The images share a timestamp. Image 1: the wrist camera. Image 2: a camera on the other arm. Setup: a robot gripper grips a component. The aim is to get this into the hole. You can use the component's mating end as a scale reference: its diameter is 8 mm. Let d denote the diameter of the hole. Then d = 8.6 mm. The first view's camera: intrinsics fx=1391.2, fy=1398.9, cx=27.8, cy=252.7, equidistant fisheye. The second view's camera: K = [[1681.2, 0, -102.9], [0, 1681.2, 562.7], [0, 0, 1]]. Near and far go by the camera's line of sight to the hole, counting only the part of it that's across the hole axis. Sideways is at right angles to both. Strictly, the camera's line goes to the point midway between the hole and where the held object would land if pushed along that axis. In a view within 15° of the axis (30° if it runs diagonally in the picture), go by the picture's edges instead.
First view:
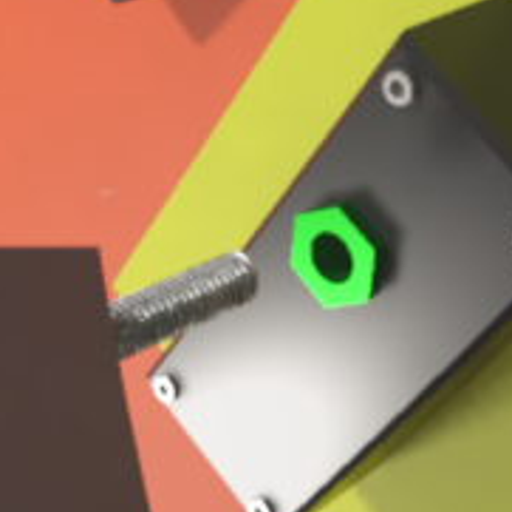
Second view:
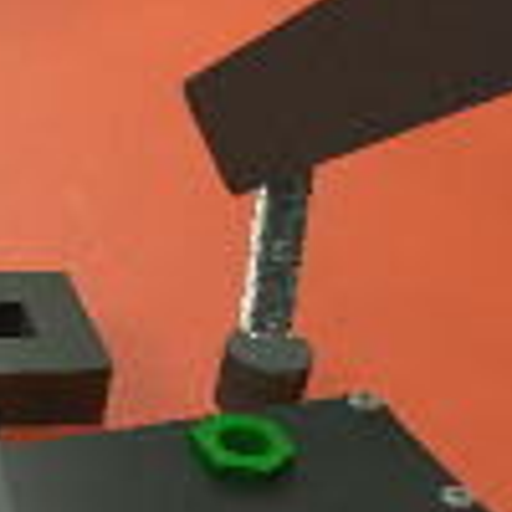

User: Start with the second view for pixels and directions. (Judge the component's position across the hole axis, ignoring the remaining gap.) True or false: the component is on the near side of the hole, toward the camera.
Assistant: False
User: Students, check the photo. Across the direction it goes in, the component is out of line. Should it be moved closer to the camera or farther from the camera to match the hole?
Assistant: Closer
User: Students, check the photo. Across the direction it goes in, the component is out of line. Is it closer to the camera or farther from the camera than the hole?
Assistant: Farther
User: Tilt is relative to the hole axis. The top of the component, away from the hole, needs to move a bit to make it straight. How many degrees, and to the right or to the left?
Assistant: 5° to the right
